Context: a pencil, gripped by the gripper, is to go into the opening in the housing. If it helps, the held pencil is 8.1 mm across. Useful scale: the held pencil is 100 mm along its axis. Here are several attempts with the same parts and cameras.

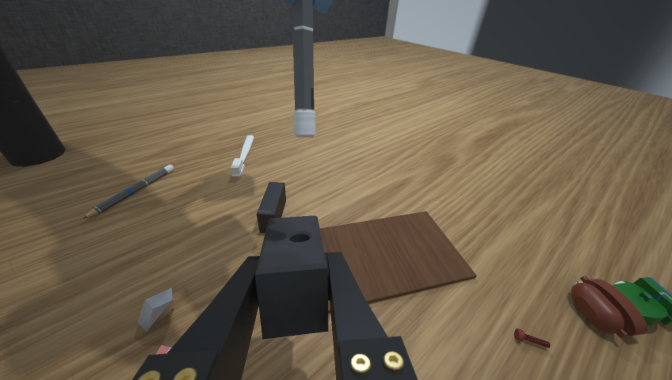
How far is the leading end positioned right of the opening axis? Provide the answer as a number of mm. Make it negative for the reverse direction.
4.0

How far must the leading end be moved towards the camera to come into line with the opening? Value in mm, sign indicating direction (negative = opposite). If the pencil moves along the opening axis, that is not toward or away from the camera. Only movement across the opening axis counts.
-5.5

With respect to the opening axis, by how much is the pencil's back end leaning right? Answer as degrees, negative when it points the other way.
1

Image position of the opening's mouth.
[299, 236]

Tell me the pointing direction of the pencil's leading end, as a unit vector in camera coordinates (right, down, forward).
[0.00, 0.98, 0.21]

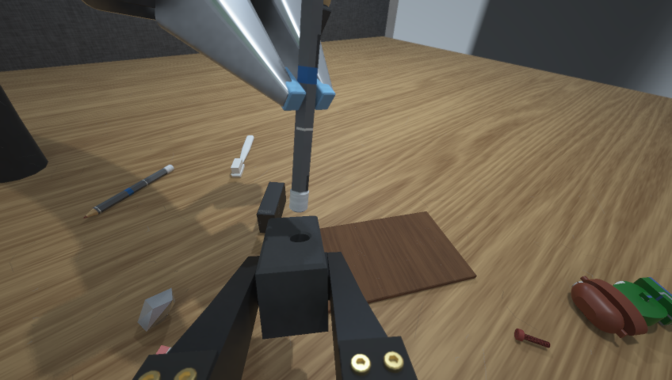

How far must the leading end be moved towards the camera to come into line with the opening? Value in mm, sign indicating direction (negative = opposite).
3.4

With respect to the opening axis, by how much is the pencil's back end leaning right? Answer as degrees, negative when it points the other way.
6

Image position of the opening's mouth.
[299, 236]

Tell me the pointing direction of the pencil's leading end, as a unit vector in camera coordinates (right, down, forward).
[-0.12, 0.91, 0.41]

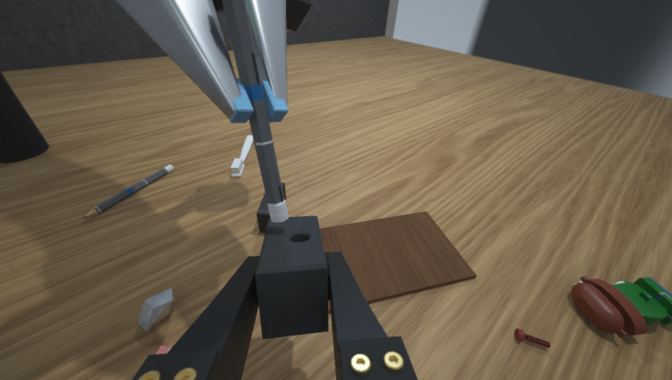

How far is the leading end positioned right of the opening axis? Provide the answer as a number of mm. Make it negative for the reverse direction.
-8.2

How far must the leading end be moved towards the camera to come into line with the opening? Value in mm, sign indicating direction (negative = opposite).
7.0

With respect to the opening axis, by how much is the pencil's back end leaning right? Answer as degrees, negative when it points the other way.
-7

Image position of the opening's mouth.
[299, 236]

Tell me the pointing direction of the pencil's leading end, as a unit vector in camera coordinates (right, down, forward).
[0.11, 0.92, 0.38]

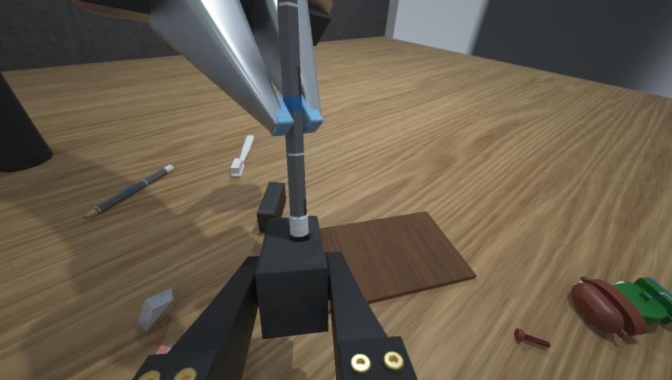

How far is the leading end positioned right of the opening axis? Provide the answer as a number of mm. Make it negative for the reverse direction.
0.0

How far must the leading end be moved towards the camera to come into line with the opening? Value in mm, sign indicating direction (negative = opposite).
0.0

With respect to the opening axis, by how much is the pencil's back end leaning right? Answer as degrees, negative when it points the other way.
0

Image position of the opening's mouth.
[299, 236]

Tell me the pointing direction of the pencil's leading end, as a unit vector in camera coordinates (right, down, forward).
[0.01, 0.95, 0.30]

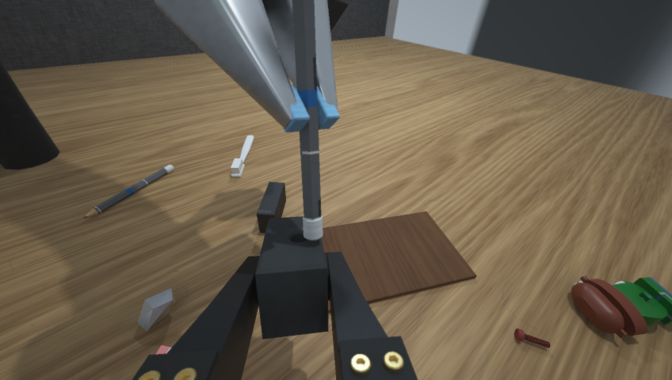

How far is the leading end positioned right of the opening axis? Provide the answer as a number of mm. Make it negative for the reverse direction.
5.9

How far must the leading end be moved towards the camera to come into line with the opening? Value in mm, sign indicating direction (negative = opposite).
-6.9

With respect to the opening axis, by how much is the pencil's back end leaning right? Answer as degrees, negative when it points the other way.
0

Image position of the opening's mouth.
[299, 236]

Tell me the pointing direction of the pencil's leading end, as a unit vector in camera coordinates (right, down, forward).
[0.01, 0.95, 0.31]

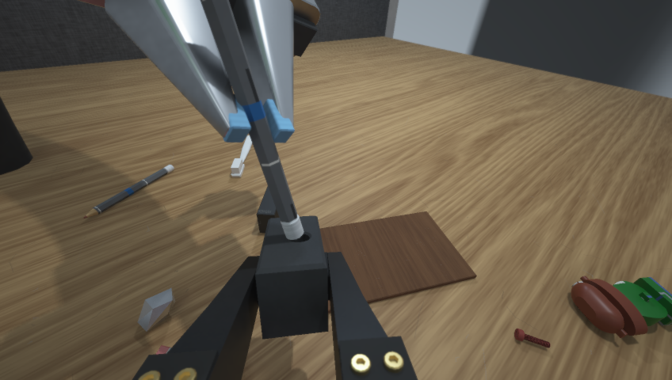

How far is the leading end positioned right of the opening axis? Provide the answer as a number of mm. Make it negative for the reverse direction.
-1.8

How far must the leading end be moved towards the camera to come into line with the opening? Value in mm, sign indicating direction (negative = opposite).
-0.6

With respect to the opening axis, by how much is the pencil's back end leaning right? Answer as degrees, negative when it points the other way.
-12

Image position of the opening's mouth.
[299, 236]

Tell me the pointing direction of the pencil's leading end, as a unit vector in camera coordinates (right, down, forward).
[0.19, 0.85, 0.49]

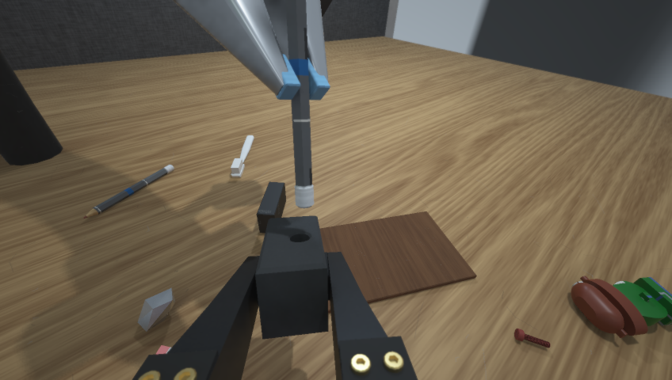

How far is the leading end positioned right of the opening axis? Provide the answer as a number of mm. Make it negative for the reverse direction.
2.9

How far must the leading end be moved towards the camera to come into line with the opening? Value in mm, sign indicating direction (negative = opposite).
1.7

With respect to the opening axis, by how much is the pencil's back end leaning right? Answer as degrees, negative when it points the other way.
0

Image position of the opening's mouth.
[299, 236]

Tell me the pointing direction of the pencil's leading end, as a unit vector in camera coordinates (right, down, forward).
[0.01, 0.95, 0.30]
